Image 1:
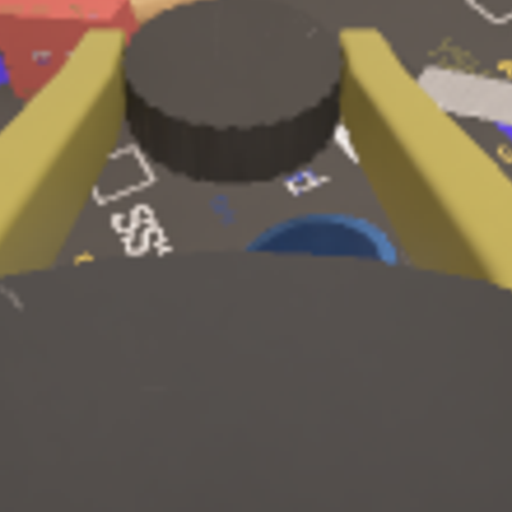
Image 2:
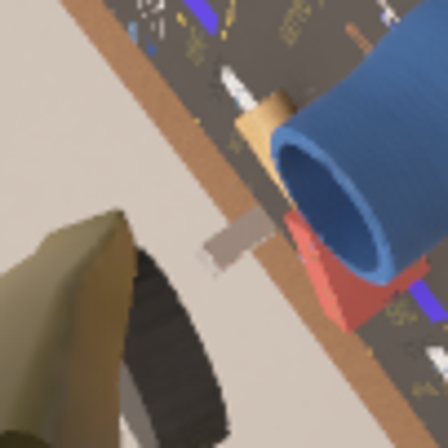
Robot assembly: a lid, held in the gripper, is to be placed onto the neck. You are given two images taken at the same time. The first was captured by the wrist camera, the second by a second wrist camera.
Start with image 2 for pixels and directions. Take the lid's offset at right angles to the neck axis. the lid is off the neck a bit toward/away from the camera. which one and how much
away, 15.7 mm
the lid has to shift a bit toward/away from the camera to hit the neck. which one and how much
toward, 15.7 mm
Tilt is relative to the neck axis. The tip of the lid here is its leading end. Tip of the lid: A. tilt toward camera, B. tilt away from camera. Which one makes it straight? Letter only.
A
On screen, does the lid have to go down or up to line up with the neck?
Up
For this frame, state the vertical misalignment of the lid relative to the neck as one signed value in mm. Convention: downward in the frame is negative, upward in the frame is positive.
-3.6 mm
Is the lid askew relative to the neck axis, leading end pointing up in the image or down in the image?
Down
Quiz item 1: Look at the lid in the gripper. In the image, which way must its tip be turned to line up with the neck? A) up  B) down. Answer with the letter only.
A
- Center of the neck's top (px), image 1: [312, 271]
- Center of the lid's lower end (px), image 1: [232, 111]
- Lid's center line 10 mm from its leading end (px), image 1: [232, 69]
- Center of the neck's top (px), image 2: [327, 209]
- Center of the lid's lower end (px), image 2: [177, 343]
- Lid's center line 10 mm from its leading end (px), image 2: [128, 365]
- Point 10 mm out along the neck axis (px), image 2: [282, 242]
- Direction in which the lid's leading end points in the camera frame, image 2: [0.90, -0.39, 0.18]
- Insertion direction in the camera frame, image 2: [0.81, -0.57, 0.13]
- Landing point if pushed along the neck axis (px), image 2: [319, 239]
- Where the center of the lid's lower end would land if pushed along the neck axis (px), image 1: [265, 231]
